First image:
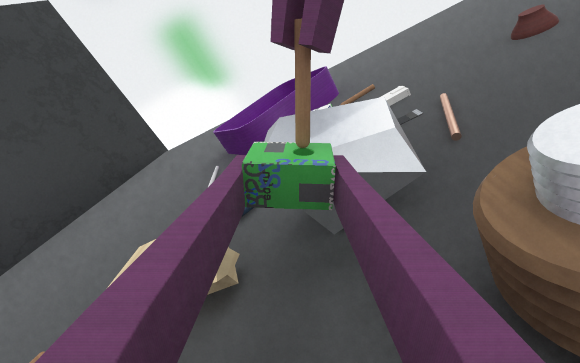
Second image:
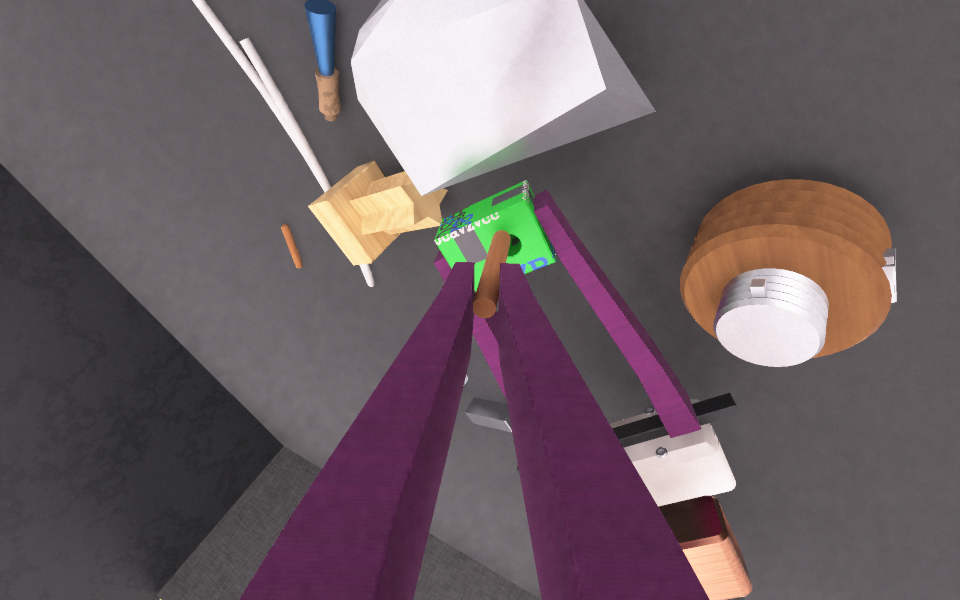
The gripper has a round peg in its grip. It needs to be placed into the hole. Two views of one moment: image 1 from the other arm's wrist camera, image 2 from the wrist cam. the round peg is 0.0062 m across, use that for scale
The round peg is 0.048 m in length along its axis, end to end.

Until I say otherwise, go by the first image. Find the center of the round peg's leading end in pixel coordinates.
(302,147)

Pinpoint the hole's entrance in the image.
(303,151)

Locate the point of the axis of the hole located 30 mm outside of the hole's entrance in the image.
(305,74)

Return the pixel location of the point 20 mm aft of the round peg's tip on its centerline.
(302,99)

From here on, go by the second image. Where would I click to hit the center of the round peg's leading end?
(502,235)

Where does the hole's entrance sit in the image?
(509,245)

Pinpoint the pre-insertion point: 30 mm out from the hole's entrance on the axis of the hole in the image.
(504,292)

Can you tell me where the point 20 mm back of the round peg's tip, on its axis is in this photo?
(495,261)

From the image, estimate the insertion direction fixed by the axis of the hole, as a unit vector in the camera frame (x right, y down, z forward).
[0.09, -0.55, 0.83]

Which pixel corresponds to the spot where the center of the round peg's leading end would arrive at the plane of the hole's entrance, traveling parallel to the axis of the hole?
(502,235)

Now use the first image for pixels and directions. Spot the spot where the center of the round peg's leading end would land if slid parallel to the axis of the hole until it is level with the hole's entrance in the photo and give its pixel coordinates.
(302,148)

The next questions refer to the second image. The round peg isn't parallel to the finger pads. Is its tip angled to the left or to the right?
Right

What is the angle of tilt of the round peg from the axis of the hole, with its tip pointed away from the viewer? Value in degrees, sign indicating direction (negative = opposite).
3

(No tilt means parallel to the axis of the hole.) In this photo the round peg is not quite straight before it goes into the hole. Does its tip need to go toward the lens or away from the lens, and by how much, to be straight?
Toward the lens, 3°

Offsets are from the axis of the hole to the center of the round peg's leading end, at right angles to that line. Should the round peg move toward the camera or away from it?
away

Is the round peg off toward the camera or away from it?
toward

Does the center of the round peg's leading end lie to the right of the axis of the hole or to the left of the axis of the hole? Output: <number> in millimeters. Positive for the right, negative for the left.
-2.7

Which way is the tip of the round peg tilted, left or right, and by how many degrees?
Right, 3 degrees

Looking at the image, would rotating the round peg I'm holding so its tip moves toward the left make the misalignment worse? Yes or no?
No

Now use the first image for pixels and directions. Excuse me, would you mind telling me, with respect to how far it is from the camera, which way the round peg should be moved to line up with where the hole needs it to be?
Nearer the camera
